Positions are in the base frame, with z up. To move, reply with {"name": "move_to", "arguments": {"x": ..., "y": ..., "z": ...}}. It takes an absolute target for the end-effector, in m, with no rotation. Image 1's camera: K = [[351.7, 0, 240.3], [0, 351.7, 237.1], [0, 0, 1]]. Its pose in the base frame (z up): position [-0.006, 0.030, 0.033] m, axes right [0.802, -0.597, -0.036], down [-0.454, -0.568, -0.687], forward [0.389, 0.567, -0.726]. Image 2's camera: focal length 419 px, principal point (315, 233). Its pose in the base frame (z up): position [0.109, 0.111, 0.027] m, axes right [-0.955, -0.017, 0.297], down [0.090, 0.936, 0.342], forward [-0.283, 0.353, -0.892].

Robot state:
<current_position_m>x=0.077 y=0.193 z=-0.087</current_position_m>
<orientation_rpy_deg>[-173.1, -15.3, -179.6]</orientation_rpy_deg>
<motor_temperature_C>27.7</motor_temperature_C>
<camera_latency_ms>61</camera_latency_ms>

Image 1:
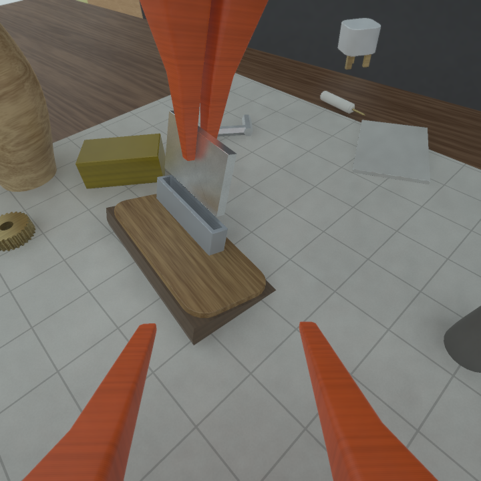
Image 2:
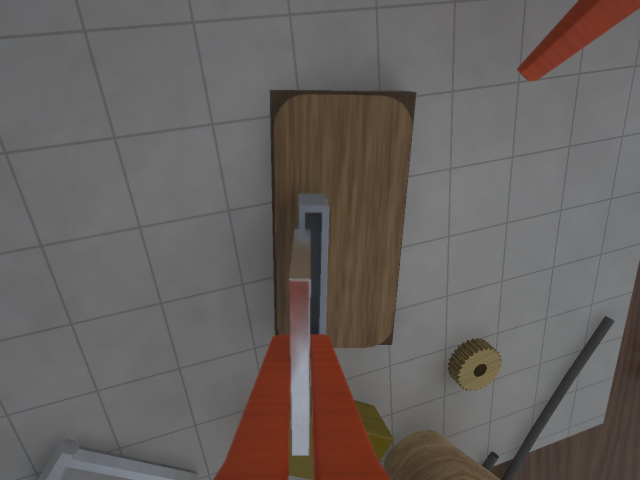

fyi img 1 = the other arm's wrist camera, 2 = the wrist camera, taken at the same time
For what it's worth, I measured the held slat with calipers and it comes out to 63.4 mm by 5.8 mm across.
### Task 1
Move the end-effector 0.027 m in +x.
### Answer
{"name": "move_to", "arguments": {"x": 0.104, "y": 0.193, "z": -0.087}}

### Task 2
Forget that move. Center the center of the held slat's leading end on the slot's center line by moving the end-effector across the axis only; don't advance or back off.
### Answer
{"name": "move_to", "arguments": {"x": 0.073, "y": 0.189, "z": -0.086}}
